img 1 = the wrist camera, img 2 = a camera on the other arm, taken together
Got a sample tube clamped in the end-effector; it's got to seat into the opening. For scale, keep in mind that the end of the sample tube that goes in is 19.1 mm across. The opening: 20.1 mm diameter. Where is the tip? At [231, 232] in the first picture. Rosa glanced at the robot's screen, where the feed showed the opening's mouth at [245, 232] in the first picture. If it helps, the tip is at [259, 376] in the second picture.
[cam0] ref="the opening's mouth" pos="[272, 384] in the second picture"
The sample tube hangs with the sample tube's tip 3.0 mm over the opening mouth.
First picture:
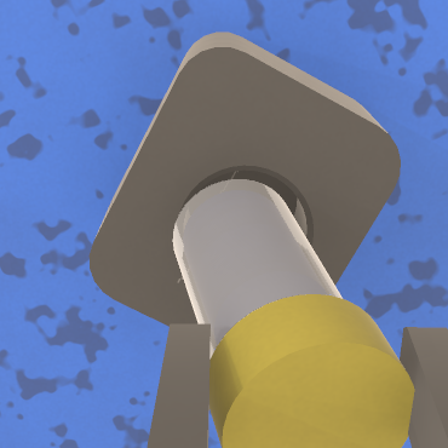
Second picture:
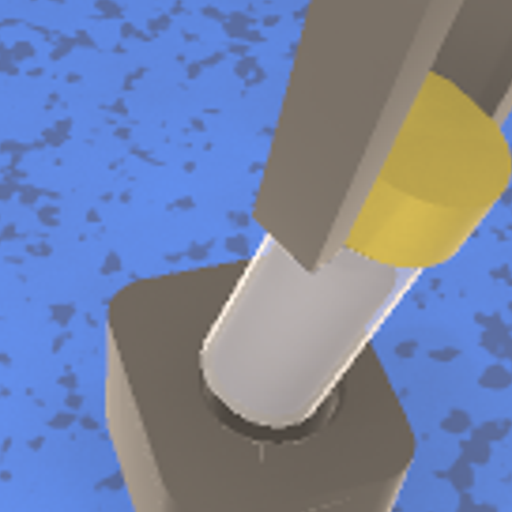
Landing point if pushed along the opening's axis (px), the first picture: [231, 226]
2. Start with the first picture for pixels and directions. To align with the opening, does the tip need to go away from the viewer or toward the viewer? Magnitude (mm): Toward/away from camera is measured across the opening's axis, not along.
Away, 1.2 mm
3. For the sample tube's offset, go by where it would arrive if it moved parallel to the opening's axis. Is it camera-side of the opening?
Yes.
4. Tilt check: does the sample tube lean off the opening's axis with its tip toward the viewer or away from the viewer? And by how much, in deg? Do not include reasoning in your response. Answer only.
Toward, 12 deg
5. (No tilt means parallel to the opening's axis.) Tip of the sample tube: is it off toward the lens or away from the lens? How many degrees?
Toward the lens, 12°
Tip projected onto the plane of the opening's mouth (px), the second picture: [257, 388]
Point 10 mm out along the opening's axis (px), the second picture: [281, 342]
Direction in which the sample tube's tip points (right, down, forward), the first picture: [-0.22, -0.50, 0.84]
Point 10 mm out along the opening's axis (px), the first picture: [247, 252]
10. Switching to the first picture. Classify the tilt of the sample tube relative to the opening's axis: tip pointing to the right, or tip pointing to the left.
Left
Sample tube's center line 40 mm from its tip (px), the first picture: [301, 384]
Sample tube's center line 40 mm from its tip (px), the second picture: [389, 181]
